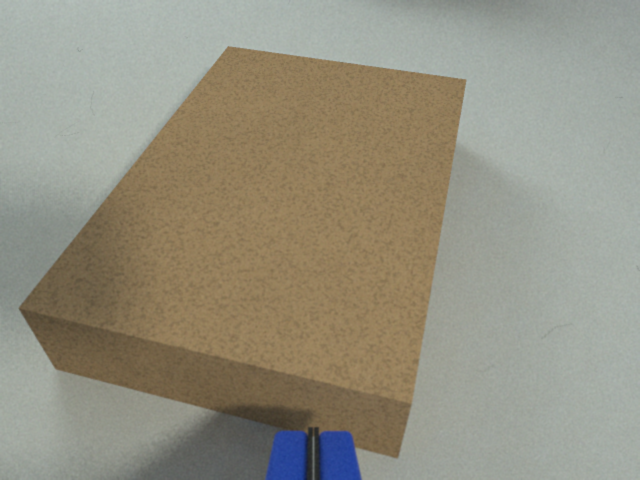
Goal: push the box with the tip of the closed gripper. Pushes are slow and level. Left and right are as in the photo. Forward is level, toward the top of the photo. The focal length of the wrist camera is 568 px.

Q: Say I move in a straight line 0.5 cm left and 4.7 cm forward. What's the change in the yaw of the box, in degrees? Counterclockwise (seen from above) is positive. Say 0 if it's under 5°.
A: 0
